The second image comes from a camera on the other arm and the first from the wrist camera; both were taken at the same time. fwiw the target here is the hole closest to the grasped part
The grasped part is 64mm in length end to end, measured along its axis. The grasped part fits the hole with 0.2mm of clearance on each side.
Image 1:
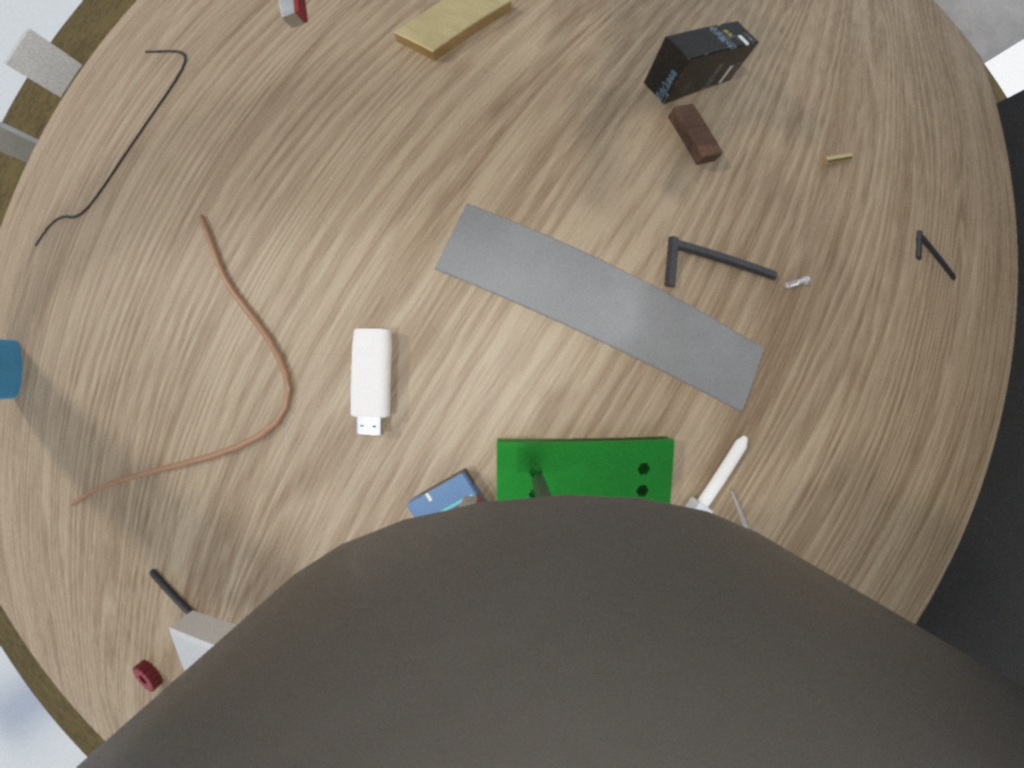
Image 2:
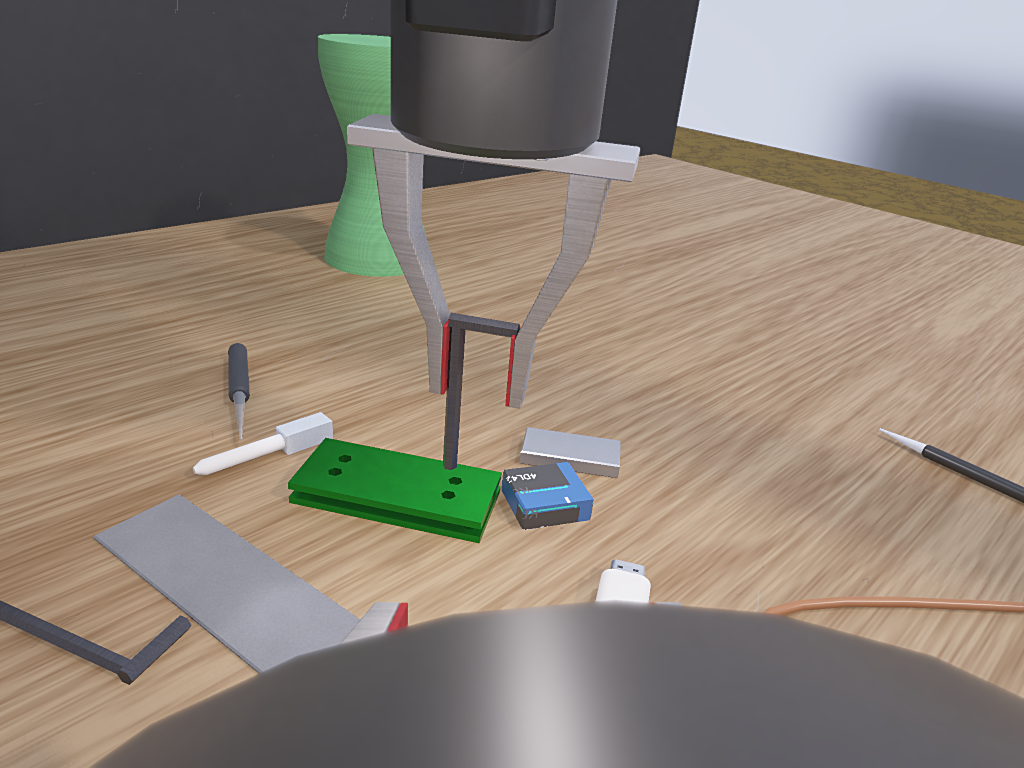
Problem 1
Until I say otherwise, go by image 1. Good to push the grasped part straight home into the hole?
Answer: Yes. It's lined up and straight, so guide it straight in.

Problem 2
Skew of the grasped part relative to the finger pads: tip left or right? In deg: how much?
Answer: right, 0.1°

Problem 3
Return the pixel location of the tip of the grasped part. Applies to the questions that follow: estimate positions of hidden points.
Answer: (538, 480)

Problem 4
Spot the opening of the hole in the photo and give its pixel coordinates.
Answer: (536, 472)

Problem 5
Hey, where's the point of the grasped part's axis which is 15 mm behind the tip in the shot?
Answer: (541, 491)

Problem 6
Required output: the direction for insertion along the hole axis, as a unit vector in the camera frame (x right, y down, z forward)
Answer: [0.00, -0.03, 1.00]

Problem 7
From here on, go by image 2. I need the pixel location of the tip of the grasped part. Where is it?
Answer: (449, 466)

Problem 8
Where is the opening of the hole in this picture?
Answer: (448, 494)

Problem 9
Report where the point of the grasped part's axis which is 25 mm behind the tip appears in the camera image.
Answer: (453, 410)

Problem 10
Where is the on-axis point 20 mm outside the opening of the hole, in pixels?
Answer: (450, 452)

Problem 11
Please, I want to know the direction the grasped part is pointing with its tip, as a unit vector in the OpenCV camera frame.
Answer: [-0.08, 0.88, 0.48]

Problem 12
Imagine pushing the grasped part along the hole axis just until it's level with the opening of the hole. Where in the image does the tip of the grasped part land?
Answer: (448, 494)

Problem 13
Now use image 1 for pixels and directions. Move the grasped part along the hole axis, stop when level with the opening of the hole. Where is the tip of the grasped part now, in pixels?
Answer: (536, 472)
